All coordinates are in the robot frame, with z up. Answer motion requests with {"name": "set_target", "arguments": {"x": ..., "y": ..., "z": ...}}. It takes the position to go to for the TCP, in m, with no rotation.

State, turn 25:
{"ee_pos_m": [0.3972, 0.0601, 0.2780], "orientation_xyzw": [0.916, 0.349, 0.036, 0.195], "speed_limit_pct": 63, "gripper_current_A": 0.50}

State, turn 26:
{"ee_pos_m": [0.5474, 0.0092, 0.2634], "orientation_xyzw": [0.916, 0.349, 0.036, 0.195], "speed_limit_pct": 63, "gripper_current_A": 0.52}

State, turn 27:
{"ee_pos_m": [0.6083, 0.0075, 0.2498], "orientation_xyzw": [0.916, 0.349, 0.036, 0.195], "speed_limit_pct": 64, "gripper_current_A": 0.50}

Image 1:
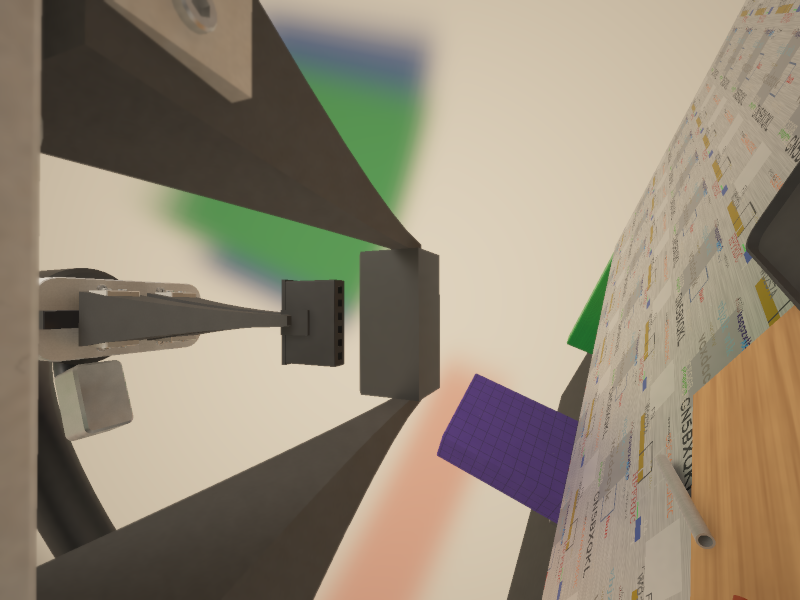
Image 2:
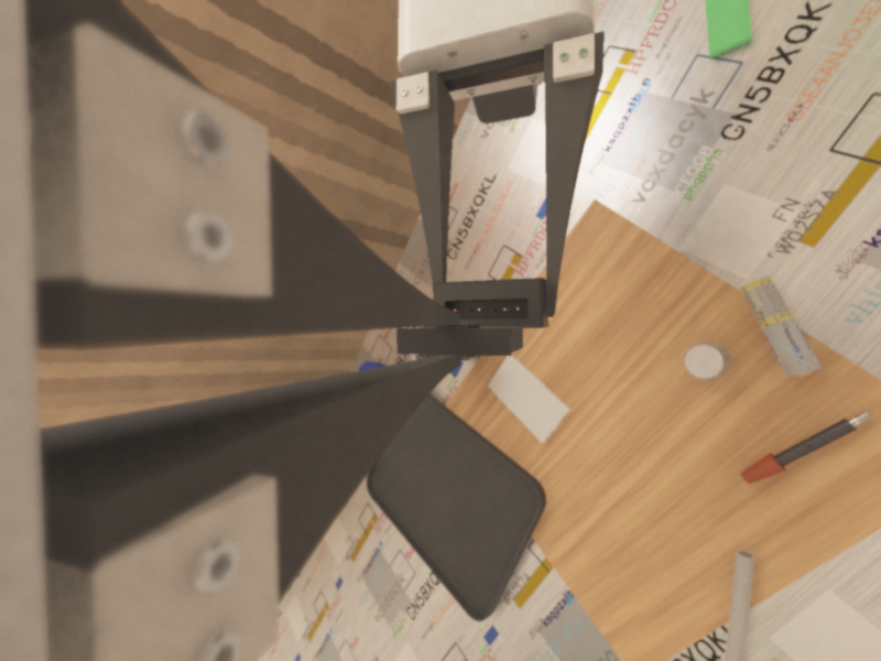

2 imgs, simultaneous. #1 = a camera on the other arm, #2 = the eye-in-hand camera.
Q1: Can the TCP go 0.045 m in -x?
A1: {"name": "set_target", "arguments": {"x": 0.5633, "y": 0.0075, "z": 0.2498}}
